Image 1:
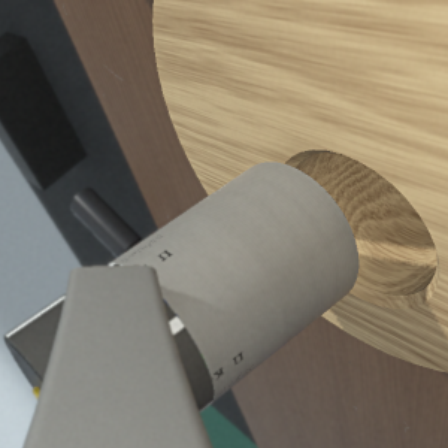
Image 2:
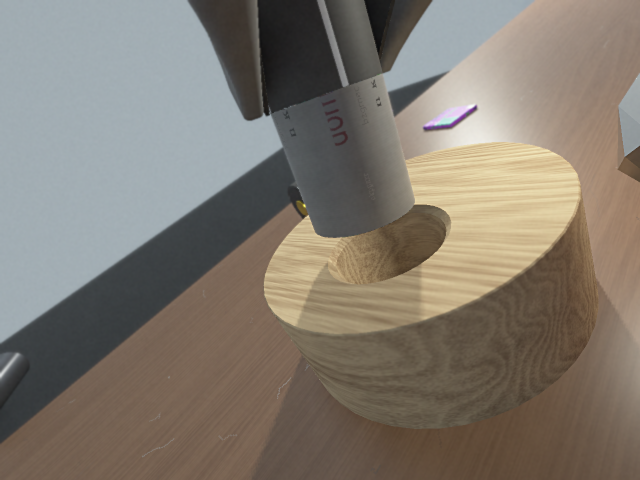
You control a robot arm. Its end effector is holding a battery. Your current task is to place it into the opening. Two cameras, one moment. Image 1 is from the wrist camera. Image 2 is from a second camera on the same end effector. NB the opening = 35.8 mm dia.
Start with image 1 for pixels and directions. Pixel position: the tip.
[293, 235]
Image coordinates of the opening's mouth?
[349, 234]
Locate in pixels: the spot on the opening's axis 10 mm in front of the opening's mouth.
[315, 265]
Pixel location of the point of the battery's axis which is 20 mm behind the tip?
[222, 287]
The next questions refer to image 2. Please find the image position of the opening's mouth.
[386, 240]
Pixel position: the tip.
[363, 214]
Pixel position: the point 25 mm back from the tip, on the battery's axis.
[339, 136]
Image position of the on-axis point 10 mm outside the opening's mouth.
[373, 213]
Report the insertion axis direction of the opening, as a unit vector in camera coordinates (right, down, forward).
[0.43, 0.80, 0.42]
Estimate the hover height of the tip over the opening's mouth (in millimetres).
7.9 mm
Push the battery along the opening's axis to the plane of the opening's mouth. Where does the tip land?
[373, 234]
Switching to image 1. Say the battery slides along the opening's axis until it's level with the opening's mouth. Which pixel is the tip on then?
[320, 211]
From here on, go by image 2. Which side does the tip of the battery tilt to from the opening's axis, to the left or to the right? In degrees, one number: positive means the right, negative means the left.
-7
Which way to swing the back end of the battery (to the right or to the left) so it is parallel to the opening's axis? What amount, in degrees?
left, 7°
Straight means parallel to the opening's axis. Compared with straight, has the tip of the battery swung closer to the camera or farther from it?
closer
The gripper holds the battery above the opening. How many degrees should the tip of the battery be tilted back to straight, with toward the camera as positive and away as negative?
-5°
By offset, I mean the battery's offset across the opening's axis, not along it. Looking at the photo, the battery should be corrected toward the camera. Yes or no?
Yes
